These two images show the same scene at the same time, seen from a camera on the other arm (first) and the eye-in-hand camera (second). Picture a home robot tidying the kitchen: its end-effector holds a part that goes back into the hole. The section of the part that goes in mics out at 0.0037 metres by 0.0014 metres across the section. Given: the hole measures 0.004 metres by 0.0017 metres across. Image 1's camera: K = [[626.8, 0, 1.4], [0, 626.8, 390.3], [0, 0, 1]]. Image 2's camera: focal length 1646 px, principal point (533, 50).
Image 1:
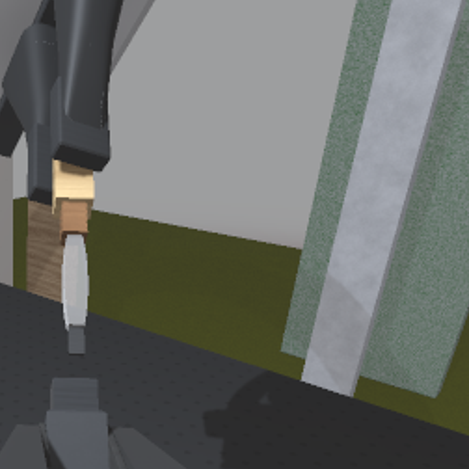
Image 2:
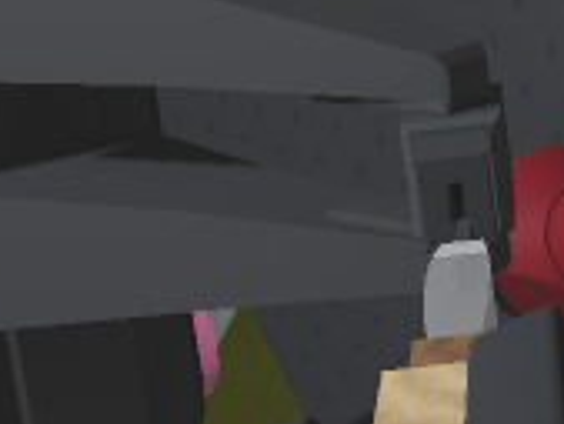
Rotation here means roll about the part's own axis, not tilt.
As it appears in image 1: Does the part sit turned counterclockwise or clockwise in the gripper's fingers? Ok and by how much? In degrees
counterclockwise, 19°

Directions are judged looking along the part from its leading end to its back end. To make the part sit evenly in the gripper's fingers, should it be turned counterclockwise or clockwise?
clockwise

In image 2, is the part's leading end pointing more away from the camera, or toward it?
away

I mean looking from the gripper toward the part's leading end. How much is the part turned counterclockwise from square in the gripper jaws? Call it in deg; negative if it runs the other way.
-19

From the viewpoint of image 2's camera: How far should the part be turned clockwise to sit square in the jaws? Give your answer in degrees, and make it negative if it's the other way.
-19
